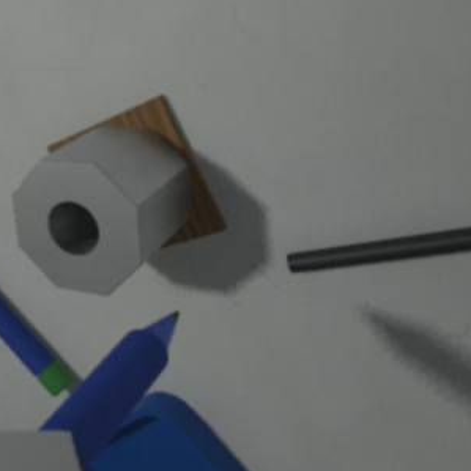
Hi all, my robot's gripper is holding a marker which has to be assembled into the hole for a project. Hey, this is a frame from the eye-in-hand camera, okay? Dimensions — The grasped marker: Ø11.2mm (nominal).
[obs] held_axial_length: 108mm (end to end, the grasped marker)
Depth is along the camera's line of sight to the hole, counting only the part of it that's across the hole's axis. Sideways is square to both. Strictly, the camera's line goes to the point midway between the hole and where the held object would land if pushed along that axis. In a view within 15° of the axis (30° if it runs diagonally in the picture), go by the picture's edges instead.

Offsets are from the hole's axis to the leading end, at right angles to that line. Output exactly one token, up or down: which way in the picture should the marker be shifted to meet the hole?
up

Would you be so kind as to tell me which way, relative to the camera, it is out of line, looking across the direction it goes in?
Toward the camera

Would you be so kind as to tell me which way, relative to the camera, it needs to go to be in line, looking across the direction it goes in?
Away from the camera
